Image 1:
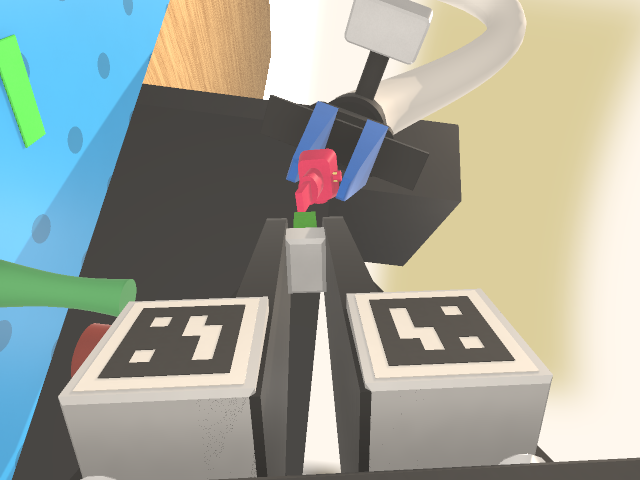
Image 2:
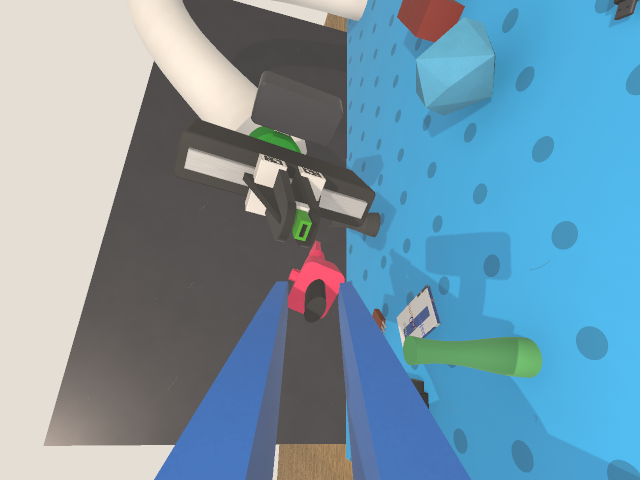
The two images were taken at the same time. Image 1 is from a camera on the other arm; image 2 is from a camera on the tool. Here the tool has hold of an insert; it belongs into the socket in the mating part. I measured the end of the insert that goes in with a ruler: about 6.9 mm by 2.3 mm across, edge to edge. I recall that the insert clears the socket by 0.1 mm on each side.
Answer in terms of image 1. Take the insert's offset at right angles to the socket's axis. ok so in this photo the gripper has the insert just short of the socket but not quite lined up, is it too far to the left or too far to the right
too far to the left

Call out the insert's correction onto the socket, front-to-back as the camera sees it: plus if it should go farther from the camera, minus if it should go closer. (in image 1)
+2 mm

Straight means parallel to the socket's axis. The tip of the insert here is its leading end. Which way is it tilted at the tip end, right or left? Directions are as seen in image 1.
left

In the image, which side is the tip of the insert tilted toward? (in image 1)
Left

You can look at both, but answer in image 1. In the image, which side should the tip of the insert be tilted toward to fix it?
Right
